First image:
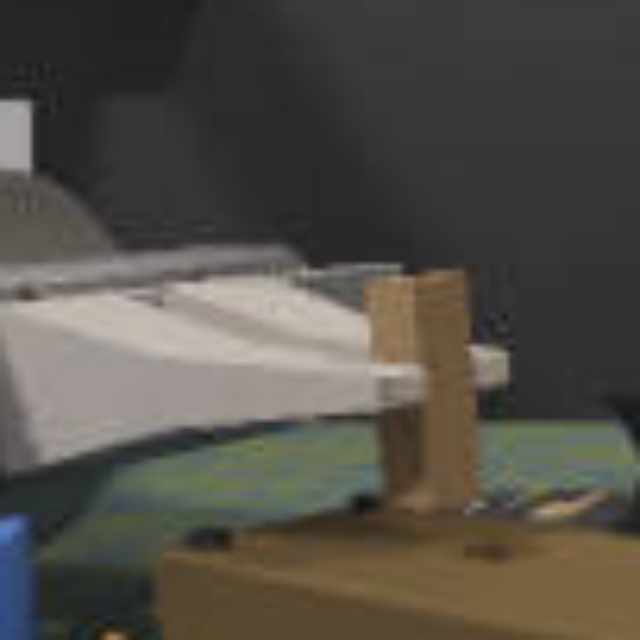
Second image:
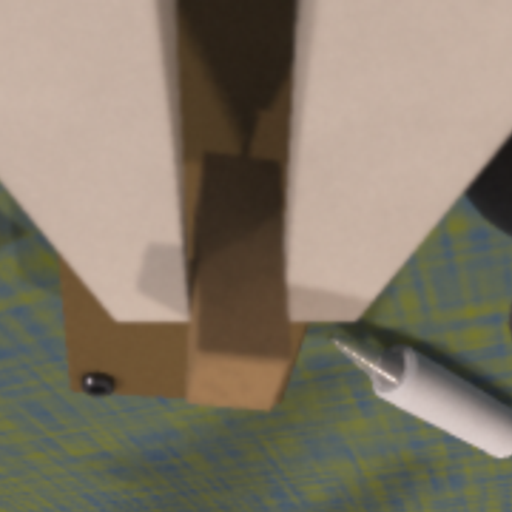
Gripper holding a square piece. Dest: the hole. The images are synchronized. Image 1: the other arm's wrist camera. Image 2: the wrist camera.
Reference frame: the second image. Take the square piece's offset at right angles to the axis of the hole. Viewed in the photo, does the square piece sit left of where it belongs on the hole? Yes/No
No

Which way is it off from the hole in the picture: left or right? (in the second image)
Right

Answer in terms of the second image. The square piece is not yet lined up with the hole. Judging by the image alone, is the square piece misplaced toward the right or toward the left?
Toward the right

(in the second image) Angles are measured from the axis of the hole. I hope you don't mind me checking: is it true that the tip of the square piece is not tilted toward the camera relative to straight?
Yes

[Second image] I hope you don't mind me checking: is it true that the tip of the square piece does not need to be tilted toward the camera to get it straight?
No

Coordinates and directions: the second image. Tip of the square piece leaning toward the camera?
No

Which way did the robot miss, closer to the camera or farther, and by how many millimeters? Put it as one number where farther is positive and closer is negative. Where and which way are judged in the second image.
-11 mm

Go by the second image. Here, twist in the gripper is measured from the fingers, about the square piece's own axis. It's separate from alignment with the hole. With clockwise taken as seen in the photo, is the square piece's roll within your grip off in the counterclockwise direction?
No

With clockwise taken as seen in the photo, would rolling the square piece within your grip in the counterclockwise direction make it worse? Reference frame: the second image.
No
